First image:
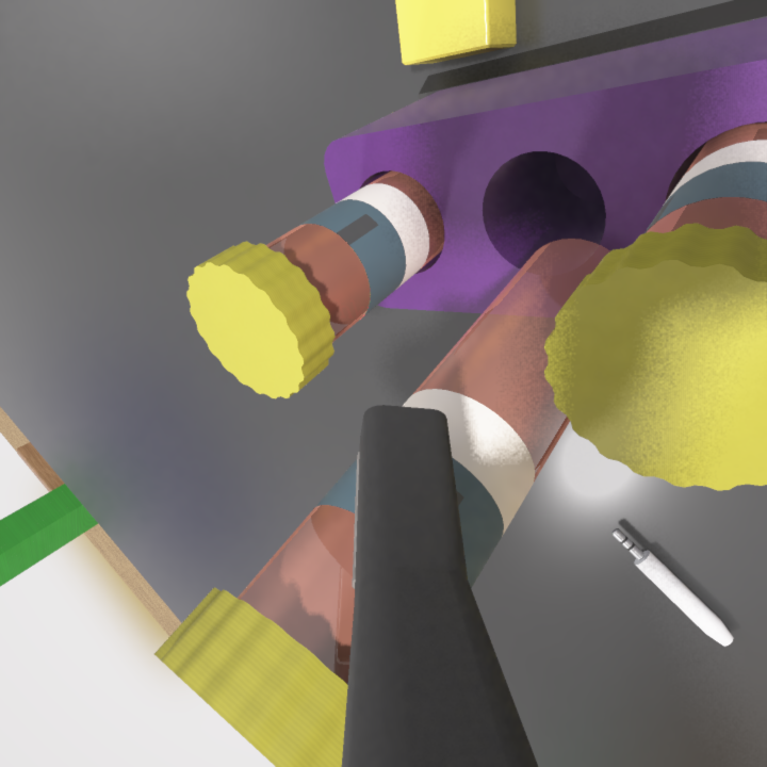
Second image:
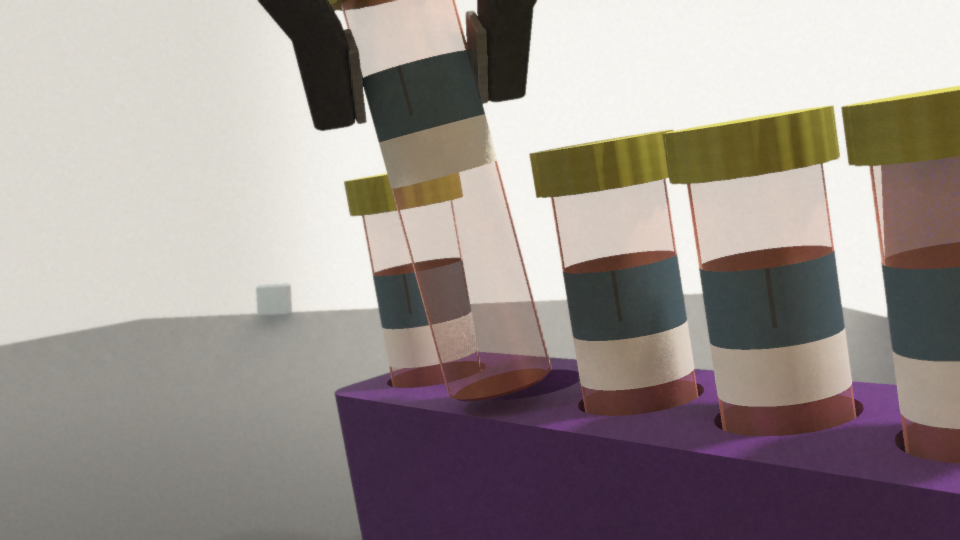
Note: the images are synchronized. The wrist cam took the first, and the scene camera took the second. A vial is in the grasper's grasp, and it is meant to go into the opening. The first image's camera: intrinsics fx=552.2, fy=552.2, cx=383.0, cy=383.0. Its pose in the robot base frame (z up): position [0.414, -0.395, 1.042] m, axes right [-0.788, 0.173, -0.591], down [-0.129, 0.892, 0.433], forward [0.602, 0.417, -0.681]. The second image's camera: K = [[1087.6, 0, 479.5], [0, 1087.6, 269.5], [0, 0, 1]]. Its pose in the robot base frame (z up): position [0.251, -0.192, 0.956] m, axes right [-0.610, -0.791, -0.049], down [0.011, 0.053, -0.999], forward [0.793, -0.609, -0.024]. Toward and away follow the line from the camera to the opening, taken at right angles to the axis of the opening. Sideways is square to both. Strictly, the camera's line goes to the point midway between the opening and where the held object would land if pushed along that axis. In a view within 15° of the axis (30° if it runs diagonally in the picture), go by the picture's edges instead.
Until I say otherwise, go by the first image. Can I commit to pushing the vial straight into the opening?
No. Tilt the vial's rear end 5° to the near side, pivoting on its tip. Move the vial 17 mm left and 5 mm to the near side. Then guide it straight in.
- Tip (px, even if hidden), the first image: (578, 288)
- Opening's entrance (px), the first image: (540, 217)
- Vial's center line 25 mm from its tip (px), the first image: (531, 354)
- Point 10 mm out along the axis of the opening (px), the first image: (522, 234)
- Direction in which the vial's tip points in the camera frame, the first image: [0.57, -0.62, 0.54]
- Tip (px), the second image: (500, 384)
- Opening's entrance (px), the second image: (526, 384)
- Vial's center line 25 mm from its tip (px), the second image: (474, 285)
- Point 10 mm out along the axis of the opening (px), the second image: (520, 346)
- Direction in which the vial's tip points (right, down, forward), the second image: [0.26, 0.96, 0.13]
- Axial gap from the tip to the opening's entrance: 5 mm
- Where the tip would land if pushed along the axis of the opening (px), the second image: (504, 403)
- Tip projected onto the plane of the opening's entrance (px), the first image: (586, 279)
